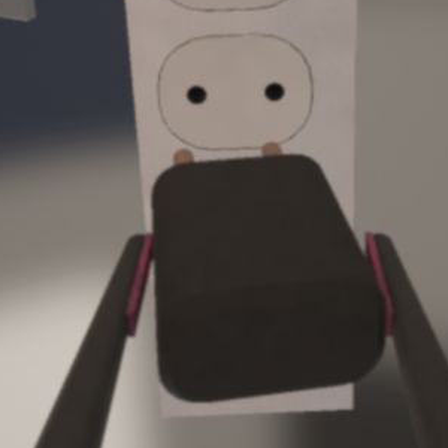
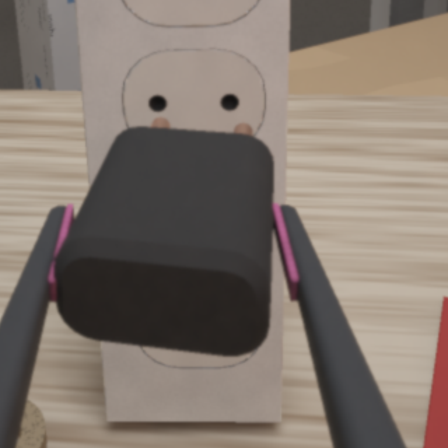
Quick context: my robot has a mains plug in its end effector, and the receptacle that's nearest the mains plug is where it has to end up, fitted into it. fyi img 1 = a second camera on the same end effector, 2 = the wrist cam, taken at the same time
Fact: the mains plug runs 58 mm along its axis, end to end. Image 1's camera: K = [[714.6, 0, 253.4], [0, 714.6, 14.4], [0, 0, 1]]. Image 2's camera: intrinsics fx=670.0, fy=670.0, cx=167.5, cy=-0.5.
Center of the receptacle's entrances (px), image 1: (235, 93)
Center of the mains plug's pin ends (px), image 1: (227, 152)
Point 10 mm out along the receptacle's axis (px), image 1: (235, 110)
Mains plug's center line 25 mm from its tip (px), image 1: (243, 218)
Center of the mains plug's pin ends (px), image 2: (202, 127)
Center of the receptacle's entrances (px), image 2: (193, 102)
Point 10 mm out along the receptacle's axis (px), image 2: (193, 120)
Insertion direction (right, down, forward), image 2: [0.03, -0.29, 0.96]
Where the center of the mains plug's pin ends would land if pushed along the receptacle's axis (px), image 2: (200, 87)
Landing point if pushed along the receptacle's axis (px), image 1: (228, 110)
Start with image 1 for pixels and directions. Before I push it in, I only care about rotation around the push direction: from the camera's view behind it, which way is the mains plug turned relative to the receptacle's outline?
Clockwise
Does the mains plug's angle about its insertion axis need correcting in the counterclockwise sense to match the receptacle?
Yes.
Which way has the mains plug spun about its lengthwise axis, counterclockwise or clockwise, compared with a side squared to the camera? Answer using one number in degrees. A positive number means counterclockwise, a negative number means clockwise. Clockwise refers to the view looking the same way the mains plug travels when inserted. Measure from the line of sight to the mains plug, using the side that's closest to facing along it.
-12
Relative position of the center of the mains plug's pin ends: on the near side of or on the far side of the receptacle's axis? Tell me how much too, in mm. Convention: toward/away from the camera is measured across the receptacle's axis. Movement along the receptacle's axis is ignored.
4.4 mm to the far side
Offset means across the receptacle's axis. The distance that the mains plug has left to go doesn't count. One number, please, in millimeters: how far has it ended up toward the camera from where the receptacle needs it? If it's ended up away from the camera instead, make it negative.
-4.4 mm
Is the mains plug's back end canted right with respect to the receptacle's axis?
Yes
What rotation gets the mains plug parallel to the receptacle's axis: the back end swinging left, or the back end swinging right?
Left
